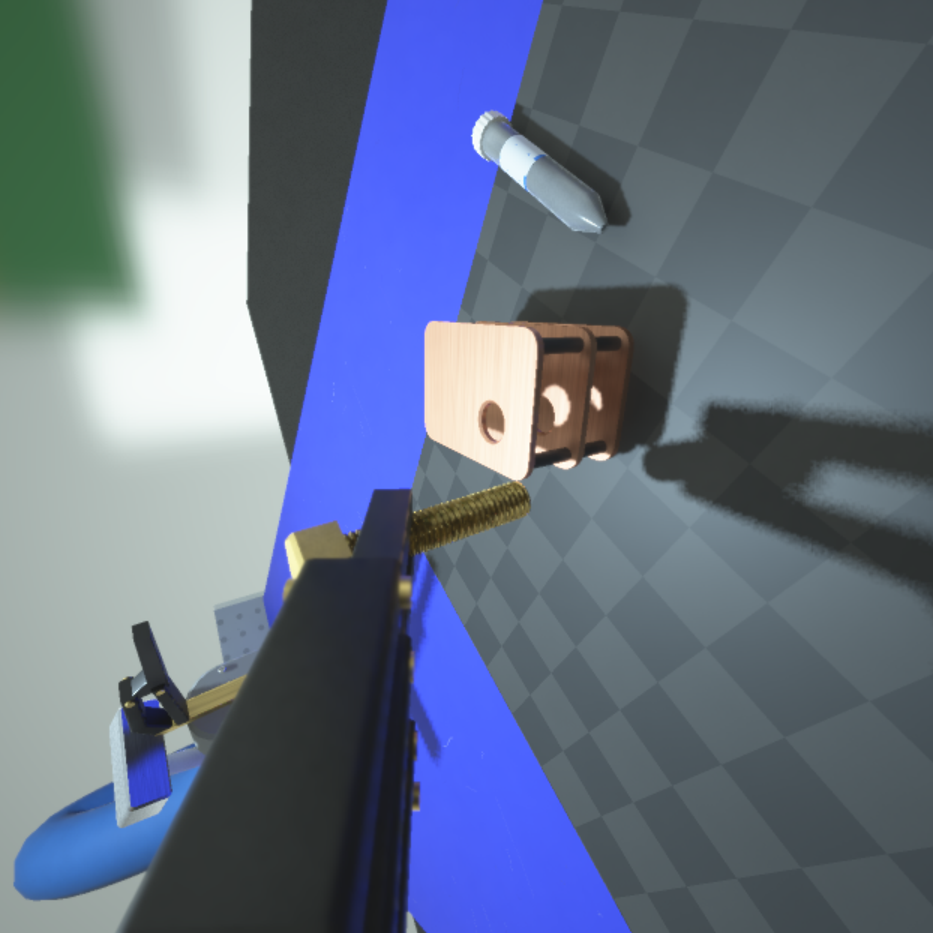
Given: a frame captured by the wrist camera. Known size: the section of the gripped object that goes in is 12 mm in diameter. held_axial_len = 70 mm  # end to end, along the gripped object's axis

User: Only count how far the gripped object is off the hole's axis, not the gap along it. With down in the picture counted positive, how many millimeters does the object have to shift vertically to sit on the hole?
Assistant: -26.4 mm
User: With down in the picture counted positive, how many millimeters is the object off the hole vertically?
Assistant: 26.4 mm
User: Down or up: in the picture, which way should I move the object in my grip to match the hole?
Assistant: up
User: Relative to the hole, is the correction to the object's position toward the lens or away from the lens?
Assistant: Away from the lens
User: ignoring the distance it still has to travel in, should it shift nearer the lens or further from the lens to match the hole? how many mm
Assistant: further from the lens, 9.2 mm
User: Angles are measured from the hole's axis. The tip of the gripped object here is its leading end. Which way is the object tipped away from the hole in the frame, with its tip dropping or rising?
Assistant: rising
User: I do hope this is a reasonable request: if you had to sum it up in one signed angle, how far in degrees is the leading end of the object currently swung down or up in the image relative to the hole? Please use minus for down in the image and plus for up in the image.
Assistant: +3°
